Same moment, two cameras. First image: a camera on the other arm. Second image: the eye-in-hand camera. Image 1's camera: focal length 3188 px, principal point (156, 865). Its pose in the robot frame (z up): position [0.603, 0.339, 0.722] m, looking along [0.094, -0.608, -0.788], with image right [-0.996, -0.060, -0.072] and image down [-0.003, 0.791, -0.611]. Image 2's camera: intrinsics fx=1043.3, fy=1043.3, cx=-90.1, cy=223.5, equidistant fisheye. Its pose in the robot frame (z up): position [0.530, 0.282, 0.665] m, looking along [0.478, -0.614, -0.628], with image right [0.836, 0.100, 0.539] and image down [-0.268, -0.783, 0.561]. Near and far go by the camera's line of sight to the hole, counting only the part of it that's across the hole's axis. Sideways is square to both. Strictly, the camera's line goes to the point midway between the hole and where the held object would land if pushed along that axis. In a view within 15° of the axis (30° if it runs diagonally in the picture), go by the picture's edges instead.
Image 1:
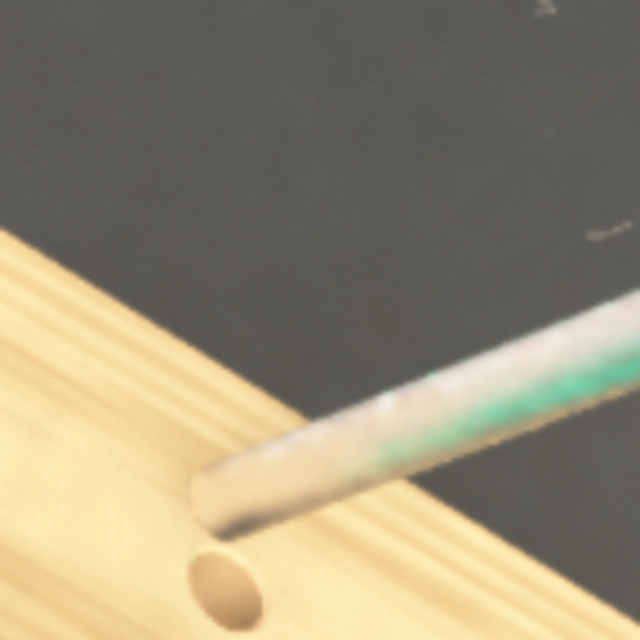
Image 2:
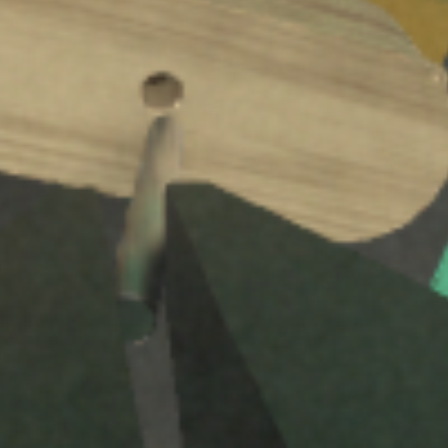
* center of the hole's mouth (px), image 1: (228, 589)
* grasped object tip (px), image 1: (217, 504)
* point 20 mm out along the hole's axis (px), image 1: (464, 387)
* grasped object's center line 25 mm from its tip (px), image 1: (587, 359)
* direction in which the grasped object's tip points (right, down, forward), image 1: [-0.70, 0.20, 0.69]
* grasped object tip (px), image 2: (166, 131)
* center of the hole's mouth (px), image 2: (160, 93)
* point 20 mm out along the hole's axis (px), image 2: (183, 183)
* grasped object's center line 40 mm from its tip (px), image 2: (138, 274)
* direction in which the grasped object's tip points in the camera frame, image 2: [0.28, -0.38, 0.88]
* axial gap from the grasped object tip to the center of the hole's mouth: 1 mm
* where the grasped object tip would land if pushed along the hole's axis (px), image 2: (166, 128)
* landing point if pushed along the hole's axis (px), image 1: (210, 511)
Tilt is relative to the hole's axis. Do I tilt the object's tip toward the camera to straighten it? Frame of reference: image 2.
Yes.
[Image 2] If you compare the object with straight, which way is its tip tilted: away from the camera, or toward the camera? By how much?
Away from the camera, 14 degrees
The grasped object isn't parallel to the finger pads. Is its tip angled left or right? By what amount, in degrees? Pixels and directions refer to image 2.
right, 10°
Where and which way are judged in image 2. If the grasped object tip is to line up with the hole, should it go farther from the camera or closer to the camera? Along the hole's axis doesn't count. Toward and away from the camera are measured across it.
closer
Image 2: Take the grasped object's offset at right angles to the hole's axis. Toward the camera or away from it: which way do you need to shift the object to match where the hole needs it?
Toward
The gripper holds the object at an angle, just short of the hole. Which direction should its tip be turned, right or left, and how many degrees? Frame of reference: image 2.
Left, 7 degrees
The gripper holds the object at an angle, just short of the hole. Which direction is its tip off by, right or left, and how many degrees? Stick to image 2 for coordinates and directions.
Right, 7 degrees
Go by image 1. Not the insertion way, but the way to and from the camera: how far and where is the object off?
3 mm too far from the camera
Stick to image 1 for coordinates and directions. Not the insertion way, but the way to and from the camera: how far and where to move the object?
3 mm closer to the camera
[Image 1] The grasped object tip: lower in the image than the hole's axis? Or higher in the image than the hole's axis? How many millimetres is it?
higher, 4 mm
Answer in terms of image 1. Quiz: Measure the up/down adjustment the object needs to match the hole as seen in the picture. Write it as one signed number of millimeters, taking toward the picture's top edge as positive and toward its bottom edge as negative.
-4 mm
